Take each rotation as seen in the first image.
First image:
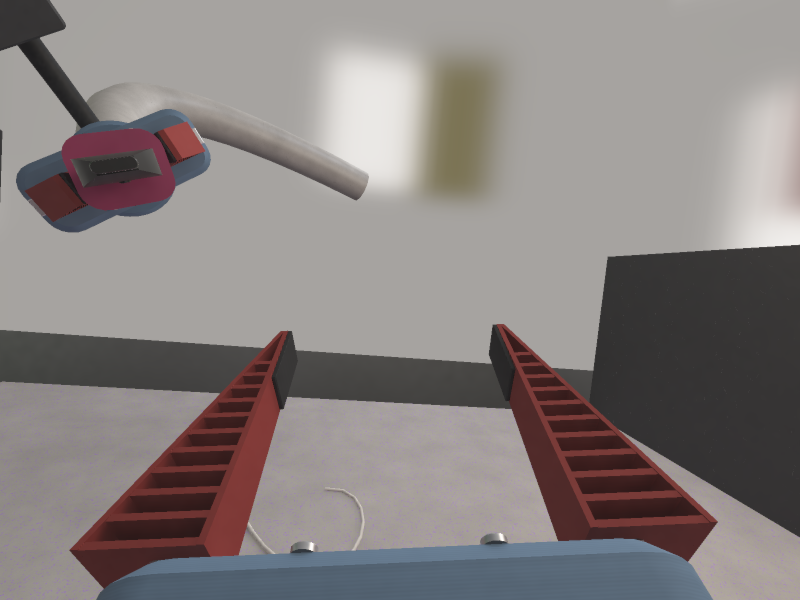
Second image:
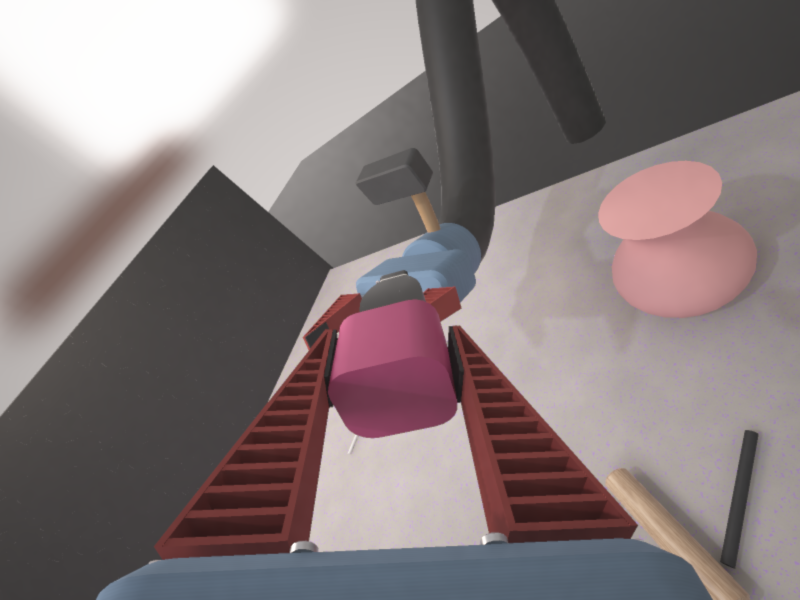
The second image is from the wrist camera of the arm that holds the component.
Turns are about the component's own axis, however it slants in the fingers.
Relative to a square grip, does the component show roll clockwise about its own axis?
Yes
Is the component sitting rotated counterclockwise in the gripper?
No
